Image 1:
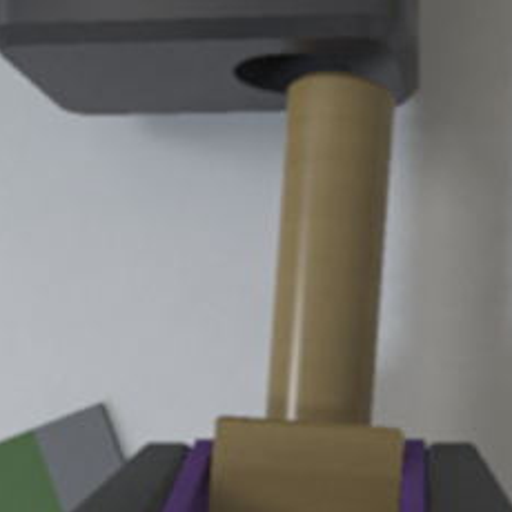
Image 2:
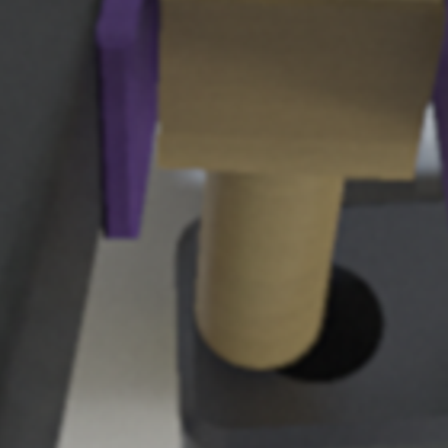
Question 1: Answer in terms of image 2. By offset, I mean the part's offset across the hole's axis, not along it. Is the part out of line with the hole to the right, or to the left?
left

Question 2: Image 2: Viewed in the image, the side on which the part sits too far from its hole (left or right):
Left

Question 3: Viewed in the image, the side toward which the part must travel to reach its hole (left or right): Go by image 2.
Right

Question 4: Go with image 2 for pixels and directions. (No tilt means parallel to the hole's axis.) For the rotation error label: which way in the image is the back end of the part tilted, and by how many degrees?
Right, 4.2°

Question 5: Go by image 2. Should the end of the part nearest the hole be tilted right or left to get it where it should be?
right

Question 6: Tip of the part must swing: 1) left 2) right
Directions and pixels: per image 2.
2
